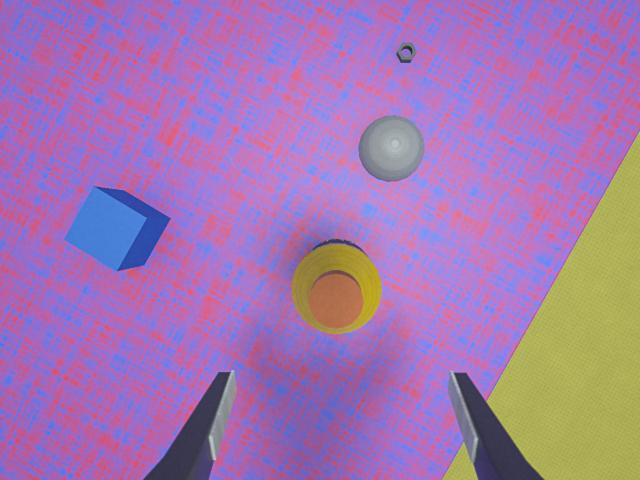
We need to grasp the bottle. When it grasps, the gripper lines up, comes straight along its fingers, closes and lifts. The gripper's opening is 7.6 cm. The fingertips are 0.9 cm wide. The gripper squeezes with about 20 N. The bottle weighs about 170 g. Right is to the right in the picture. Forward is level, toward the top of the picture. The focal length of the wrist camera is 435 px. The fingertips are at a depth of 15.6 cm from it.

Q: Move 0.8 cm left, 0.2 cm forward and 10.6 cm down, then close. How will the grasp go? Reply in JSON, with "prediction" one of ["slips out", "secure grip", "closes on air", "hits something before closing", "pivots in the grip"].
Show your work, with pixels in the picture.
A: Open fingertips: (264, 312) and (390, 311)
Their height above the table: 8.9 cm
Way in: clear.
The fingers overlap it by 1.6 cm from their tips.
They meet a corner or a slope.
That's too steep for friction to hold.
Answer: {"prediction": "slips out"}
